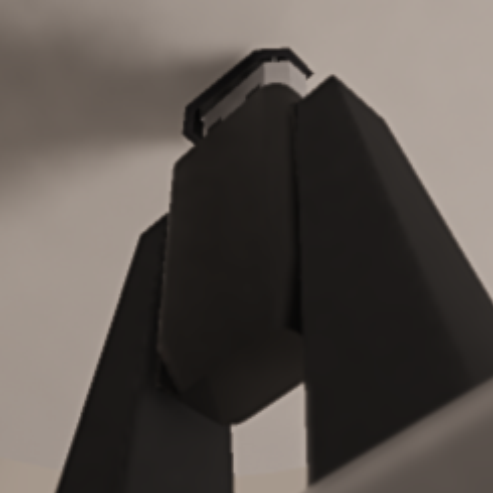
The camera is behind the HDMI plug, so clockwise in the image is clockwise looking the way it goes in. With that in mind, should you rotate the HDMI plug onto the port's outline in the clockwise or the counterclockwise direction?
Rotate it in the clockwise direction.

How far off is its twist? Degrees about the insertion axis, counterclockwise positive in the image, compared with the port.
+5

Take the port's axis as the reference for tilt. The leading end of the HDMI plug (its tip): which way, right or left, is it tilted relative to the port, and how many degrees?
Right, 5°

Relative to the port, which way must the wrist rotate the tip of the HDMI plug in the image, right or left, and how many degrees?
Left, 5 degrees

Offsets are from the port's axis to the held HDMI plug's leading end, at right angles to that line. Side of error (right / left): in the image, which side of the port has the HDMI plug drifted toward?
Right
